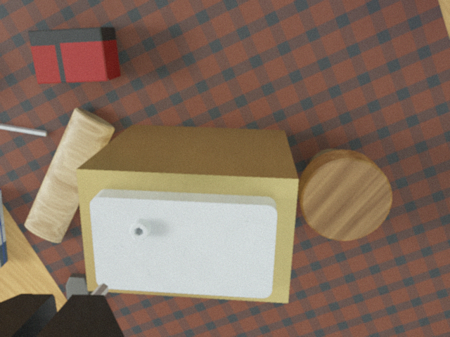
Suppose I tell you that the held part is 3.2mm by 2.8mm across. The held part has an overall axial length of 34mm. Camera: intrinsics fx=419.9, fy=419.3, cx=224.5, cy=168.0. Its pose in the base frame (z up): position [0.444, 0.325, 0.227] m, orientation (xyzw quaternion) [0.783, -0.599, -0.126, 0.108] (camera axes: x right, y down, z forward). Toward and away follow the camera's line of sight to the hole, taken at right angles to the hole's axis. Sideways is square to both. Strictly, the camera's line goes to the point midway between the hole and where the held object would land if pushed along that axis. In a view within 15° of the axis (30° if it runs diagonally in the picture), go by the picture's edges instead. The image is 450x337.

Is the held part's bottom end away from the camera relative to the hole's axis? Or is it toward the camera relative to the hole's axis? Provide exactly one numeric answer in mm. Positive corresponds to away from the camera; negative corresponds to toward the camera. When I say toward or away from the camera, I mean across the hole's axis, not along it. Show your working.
Tip at (104, 287), hole at (139, 232)
Gap along the axis ≈ 36.2 mm
Pushed straight in, it lands at (137, 229)
Its miss has a component of 1.3 px toward the camera
Scale that way ≈ 2.38 px/mm
Offset = 1.3 / 2.38 = 0.5 mm
So: -0.5

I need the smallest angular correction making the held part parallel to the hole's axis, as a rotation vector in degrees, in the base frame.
[6, -3, 0]

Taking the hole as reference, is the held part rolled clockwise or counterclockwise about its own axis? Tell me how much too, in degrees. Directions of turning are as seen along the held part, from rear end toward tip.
Can't tell exactly from this view: somewhere between 12 deg clockwise and 19 deg counterclockwise. I'd look again from closer, or from another side.

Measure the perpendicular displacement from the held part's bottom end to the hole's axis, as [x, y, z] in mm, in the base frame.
[-0.8, -0.7, 0.0]

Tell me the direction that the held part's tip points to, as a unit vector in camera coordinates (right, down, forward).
[0.16, -0.24, 0.96]

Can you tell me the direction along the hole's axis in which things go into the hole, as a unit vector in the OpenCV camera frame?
[0.07, -0.32, 0.95]

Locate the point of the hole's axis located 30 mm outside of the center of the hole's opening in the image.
(112, 278)

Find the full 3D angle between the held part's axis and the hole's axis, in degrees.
7 deg
